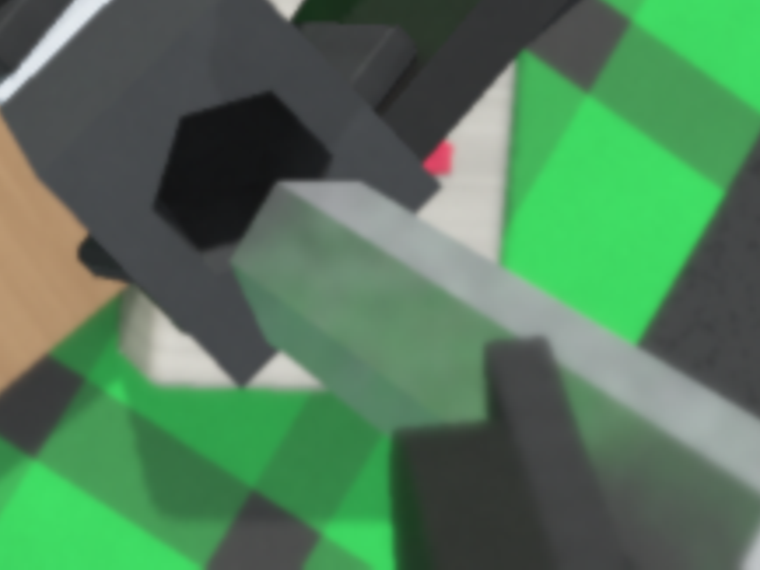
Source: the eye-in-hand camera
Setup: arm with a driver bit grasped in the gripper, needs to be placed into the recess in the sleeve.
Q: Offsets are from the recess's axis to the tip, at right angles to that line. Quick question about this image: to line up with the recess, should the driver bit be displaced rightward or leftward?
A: It should be displaced leftward.
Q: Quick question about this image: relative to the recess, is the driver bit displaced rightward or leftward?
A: It's displaced rightward.
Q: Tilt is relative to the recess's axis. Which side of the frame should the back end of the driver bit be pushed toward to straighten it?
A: Left
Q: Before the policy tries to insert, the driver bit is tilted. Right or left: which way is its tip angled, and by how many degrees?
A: Left, 6 degrees
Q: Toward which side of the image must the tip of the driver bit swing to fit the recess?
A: Right
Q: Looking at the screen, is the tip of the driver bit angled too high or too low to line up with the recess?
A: Too low
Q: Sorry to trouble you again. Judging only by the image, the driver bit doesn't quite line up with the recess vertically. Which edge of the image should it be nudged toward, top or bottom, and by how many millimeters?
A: Top, 1.7 mm
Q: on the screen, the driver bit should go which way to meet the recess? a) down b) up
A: b
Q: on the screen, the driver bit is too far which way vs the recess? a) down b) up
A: a
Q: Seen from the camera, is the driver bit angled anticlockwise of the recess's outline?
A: No
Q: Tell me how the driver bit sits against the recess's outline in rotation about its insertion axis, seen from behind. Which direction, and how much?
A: Clockwise, 18 degrees
